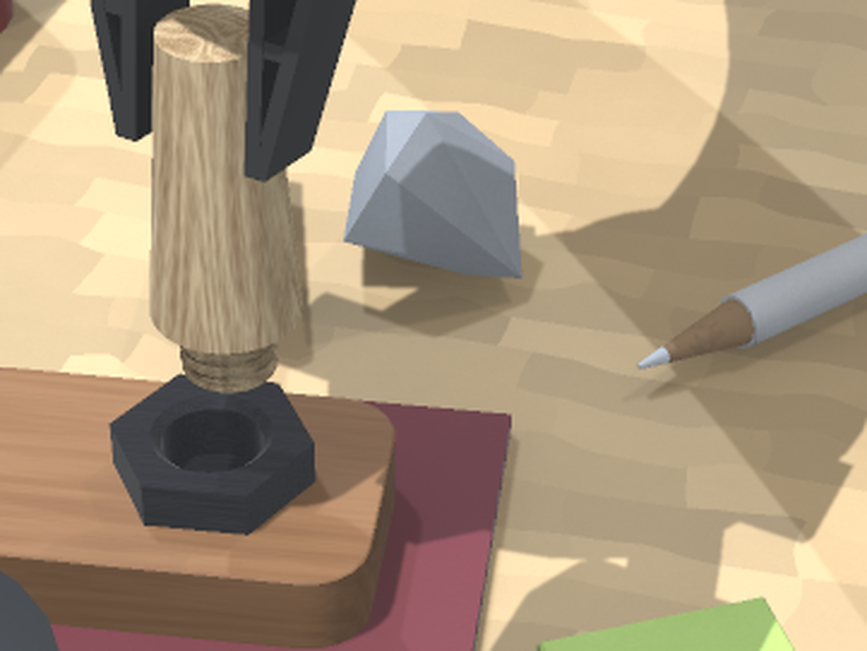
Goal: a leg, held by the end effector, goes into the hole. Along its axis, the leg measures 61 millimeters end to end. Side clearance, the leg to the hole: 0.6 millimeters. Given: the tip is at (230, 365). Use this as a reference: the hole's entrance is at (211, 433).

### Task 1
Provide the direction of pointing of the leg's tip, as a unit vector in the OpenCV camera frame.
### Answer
[-0.03, 0.75, 0.67]
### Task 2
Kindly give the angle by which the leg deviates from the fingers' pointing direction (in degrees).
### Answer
9 degrees
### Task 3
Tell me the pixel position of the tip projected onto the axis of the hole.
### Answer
(206, 353)
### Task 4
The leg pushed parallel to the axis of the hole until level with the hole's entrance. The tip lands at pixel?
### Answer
(234, 445)
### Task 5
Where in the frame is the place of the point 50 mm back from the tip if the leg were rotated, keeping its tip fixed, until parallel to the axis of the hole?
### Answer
(215, 97)
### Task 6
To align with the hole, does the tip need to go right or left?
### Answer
left
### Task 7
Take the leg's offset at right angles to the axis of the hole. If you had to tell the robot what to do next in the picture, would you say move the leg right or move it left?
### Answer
I'd say move it left.
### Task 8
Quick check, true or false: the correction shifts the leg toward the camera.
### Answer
False
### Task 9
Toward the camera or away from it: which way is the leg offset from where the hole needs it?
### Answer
Toward
